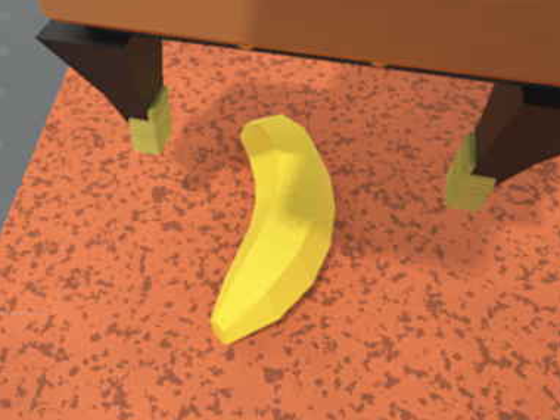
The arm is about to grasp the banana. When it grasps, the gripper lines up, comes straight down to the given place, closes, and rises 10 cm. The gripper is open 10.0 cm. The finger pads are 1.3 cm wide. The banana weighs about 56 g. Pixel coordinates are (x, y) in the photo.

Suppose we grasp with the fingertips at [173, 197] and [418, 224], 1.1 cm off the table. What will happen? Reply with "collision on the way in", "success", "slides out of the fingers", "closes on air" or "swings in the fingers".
success
